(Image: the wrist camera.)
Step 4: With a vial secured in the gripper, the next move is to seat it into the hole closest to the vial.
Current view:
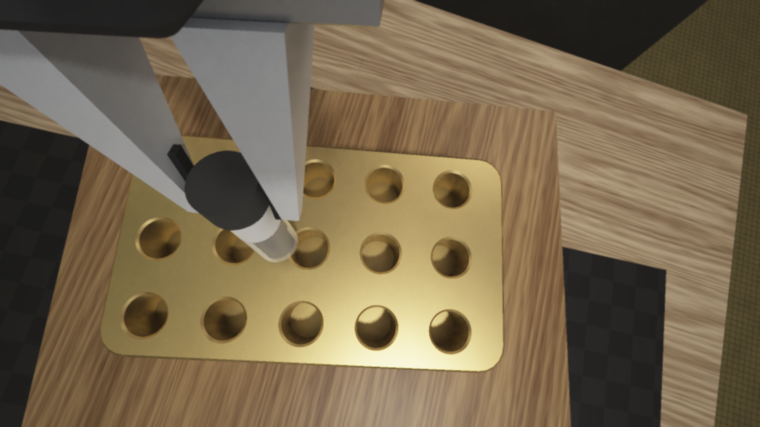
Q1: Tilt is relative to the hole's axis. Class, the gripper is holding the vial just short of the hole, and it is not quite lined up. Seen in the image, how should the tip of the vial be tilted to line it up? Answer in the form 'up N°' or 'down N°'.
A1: up 10°
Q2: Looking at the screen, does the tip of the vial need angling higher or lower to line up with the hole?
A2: Higher
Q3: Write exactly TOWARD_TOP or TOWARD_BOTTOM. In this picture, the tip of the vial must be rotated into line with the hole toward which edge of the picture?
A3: TOWARD_TOP
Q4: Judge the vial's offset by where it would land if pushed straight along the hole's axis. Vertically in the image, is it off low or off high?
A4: High
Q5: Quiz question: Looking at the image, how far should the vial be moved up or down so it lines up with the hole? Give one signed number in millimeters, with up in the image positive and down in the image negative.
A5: -0.9 mm
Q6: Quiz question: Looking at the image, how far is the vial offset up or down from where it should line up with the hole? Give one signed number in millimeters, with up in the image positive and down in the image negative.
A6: +0.9 mm
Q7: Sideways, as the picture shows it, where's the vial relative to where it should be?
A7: Too far left
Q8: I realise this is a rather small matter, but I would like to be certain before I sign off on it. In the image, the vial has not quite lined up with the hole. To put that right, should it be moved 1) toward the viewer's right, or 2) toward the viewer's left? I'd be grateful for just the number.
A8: 1
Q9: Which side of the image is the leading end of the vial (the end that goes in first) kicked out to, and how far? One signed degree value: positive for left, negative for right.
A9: -5°
